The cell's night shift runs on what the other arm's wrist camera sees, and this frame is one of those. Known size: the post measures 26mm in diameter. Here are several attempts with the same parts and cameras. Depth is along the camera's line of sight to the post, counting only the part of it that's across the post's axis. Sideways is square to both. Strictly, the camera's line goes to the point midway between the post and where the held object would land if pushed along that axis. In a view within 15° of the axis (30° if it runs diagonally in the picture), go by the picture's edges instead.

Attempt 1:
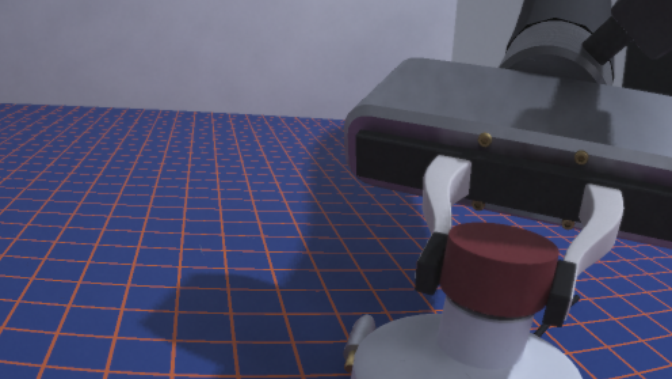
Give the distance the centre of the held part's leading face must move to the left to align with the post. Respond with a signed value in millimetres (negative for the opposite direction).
0.0
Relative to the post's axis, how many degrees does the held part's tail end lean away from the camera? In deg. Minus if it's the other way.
0
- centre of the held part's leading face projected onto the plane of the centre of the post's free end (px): [491, 299]

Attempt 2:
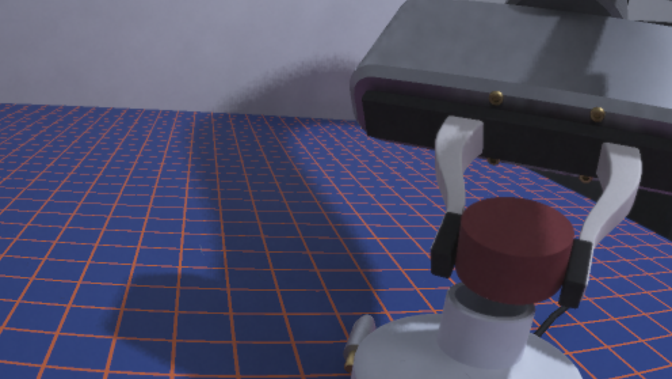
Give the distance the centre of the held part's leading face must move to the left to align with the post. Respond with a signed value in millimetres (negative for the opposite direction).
3.1
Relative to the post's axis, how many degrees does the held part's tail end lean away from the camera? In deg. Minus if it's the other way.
-13
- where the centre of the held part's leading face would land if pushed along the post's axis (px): [503, 298]

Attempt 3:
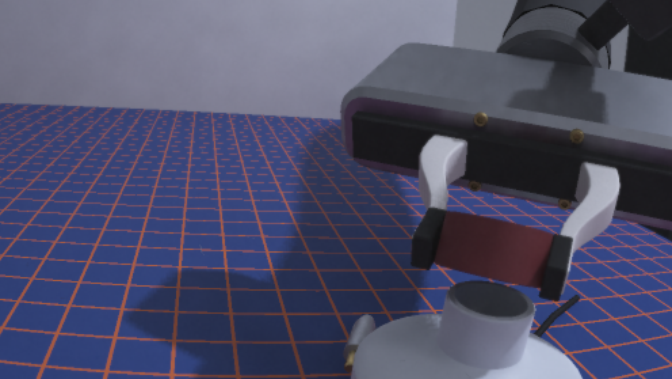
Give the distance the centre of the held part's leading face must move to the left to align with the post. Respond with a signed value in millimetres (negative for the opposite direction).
-2.6
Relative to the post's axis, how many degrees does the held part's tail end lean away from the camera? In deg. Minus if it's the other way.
20
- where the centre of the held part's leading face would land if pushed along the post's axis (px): [482, 296]
